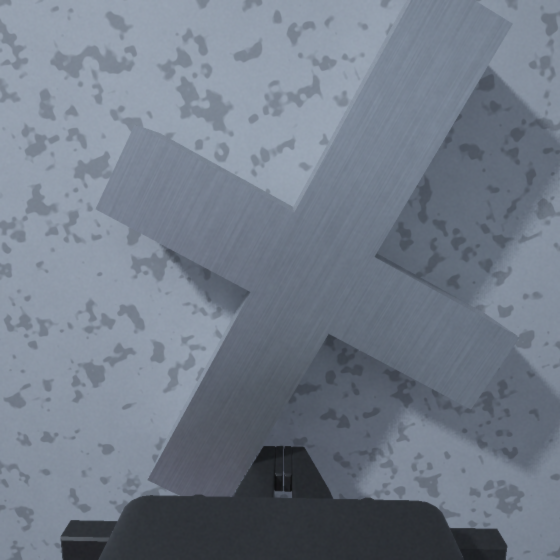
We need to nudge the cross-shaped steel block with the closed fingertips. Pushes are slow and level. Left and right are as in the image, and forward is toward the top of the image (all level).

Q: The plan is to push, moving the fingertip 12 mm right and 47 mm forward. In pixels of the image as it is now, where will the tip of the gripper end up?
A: (324, 303)

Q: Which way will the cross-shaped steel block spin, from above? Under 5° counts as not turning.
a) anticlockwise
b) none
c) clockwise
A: b

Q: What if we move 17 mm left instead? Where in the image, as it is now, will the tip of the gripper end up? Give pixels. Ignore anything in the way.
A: (226, 453)

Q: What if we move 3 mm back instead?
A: (283, 463)
